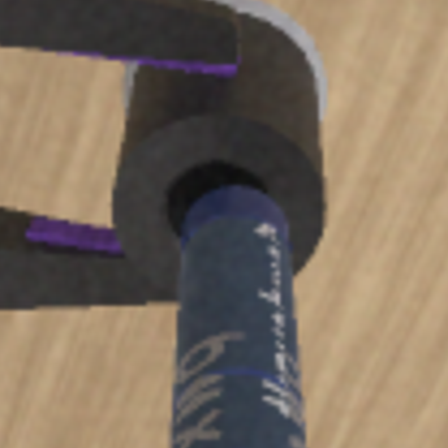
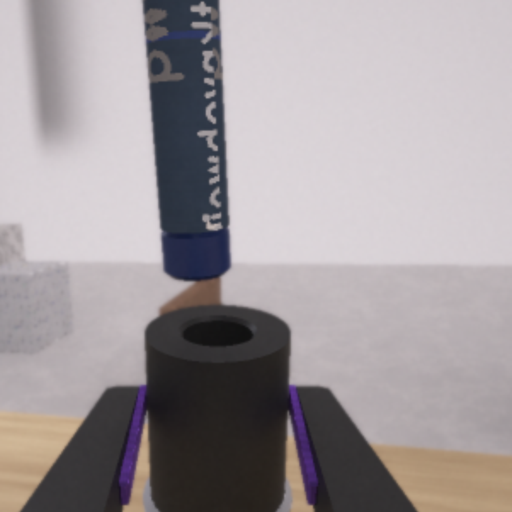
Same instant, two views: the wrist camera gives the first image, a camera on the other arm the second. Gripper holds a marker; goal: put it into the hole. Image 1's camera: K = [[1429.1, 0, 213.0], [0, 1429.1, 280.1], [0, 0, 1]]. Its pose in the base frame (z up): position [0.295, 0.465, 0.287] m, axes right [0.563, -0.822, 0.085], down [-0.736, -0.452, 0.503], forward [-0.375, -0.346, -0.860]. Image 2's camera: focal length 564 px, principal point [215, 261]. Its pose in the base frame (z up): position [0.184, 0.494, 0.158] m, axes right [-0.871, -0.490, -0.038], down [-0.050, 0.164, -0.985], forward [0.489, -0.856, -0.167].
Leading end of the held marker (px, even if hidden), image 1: [235, 230]
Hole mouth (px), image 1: [218, 212]
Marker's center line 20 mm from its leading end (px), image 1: [236, 316]
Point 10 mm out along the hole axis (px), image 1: [216, 253]
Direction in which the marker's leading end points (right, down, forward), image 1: [0.01, -0.49, 0.87]
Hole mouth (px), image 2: [217, 329]
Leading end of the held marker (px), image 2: [197, 272]
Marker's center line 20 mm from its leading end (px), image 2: [191, 163]
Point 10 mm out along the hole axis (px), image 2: [217, 278]
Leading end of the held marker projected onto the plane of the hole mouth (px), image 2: [198, 325]
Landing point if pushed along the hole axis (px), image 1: [236, 188]
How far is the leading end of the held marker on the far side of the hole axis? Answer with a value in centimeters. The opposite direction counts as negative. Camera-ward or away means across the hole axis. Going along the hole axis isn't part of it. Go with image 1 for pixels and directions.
-0.36
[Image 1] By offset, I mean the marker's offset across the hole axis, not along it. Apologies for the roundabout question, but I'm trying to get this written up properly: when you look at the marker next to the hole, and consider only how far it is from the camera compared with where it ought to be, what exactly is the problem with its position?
It's too close to the camera
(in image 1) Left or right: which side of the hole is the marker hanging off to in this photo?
right
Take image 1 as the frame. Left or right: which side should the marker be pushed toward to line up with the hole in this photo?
left
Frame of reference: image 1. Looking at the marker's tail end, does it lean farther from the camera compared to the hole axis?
No
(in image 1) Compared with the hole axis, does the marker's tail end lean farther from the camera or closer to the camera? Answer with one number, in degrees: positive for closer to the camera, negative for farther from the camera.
3
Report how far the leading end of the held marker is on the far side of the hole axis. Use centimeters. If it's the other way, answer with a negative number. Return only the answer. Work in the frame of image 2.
0.20
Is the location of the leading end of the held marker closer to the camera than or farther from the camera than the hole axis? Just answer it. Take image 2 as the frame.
Farther
